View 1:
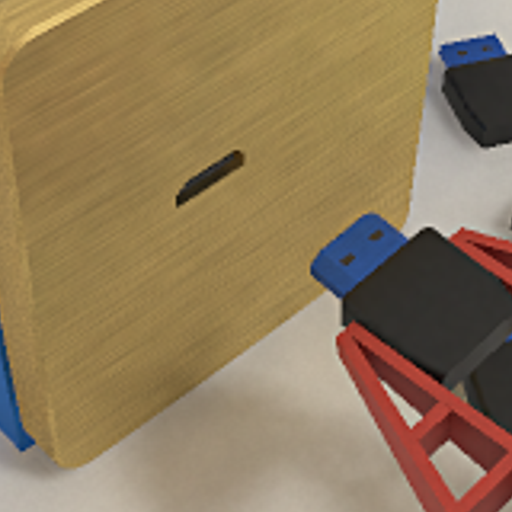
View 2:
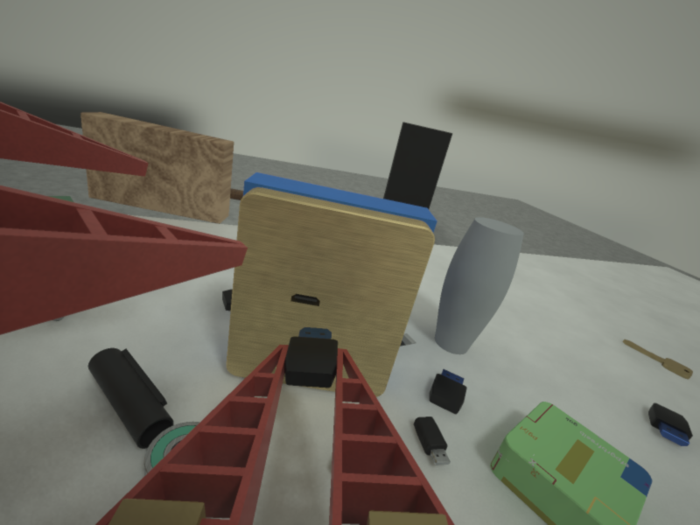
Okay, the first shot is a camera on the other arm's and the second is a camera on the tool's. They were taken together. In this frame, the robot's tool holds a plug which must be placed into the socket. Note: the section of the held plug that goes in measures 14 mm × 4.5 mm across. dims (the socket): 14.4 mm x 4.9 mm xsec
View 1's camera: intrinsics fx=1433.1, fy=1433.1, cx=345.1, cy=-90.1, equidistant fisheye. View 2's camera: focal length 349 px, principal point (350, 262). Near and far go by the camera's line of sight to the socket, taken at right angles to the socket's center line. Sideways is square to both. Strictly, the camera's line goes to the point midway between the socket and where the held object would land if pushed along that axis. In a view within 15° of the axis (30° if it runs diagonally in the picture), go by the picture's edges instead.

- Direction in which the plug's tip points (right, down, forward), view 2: [0.00, -0.43, 0.90]

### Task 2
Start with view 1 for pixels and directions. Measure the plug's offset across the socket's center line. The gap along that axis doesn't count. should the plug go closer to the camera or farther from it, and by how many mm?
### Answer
closer to the camera, 5.3 mm

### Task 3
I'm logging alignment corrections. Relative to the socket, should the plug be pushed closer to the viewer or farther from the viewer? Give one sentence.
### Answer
It should be pushed closer to the viewer.
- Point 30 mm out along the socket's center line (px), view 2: (297, 336)
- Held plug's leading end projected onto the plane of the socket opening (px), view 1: (245, 161)
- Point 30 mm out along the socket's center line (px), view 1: (346, 287)

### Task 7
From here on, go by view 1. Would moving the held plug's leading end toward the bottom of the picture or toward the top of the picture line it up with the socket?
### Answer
Down

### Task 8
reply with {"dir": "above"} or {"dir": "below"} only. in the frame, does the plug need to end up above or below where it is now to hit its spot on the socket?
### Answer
{"dir": "below"}
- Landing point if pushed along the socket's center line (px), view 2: (319, 305)

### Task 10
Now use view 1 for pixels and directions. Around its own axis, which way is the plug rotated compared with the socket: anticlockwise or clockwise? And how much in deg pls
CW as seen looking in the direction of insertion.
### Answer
6.8 deg anticlockwise
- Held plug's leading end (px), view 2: (315, 331)
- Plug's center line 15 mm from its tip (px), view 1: (413, 297)
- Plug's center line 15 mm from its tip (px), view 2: (312, 354)
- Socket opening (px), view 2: (305, 299)
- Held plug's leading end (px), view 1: (342, 239)
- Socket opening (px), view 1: (211, 175)

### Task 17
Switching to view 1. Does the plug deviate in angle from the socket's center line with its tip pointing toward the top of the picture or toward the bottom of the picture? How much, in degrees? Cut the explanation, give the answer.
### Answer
0.6 deg up
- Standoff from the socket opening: 22.1 mm

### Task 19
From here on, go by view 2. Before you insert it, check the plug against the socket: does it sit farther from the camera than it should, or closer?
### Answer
Farther

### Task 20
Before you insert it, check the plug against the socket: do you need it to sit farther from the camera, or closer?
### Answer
Closer
